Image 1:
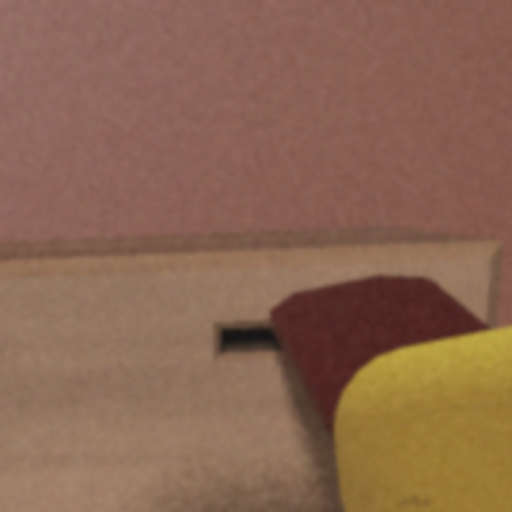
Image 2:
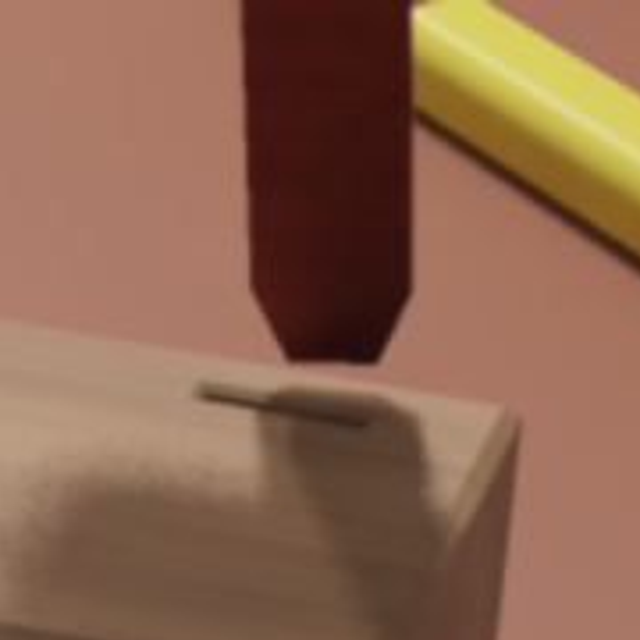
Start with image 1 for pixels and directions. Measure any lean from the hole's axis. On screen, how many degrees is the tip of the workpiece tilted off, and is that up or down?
6°, up
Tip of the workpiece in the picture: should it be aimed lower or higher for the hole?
lower
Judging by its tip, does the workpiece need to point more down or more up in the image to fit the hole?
down
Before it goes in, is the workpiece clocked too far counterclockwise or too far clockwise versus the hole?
counterclockwise
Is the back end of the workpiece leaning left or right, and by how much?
Left, 3°
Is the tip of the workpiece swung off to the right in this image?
Yes.
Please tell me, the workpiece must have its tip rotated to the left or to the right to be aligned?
To the left.
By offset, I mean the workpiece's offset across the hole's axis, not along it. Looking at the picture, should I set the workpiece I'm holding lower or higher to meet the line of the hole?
lower
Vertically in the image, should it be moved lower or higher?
Lower
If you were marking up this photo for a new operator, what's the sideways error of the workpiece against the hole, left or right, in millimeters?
Right, 3.0 mm
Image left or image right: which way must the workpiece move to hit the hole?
Image left
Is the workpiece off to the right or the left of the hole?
It's off to the right.
